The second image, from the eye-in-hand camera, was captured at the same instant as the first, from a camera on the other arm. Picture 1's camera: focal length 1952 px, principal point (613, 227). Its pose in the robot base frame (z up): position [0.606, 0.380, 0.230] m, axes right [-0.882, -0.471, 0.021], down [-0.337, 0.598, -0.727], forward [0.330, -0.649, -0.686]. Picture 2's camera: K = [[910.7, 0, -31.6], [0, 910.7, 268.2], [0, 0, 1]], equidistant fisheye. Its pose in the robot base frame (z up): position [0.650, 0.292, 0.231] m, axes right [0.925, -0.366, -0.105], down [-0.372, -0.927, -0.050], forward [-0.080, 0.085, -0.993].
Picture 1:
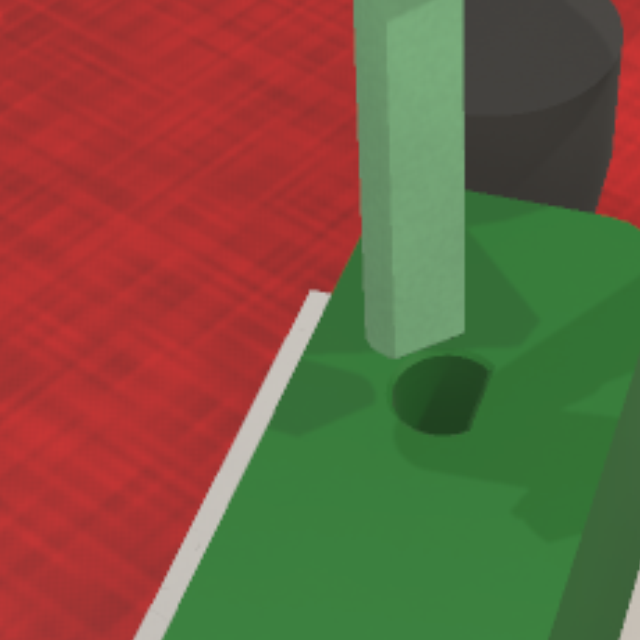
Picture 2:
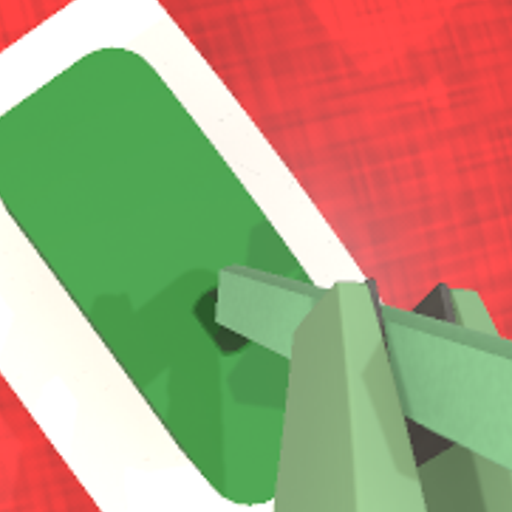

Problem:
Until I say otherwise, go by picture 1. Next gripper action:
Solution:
Swing the held object's back end 2° to the left and 11° nearer to the camera, pivoting on its tip. Roll it 40° anticlockwise, as seen from its back end. Shift the held object 2 mm to the right and 2 mm further from the camera. Then push it straight in.
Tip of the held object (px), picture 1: (415, 336)
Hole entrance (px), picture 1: (445, 390)
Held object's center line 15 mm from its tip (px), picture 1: (412, 185)
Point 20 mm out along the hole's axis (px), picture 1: (435, 228)
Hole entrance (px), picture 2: (226, 319)
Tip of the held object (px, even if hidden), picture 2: (233, 295)
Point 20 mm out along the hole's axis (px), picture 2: (254, 320)
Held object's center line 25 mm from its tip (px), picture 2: (305, 323)
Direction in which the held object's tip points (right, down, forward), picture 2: [-0.03, -0.09, 1.00]
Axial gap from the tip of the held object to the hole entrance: 10 mm
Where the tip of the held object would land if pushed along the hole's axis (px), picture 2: (221, 297)
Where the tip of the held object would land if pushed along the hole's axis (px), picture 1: (420, 412)
